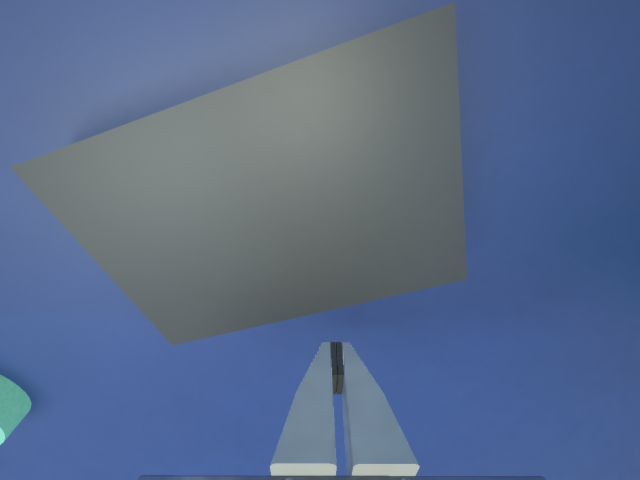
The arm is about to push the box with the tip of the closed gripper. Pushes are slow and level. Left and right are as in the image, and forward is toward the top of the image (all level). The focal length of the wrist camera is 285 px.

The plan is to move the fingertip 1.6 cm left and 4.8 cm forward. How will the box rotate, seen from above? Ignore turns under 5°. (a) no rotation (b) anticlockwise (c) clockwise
a

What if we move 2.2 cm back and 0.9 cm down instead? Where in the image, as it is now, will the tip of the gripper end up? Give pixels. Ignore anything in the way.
[333, 361]

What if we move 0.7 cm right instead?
[349, 350]

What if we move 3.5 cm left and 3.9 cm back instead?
[271, 395]
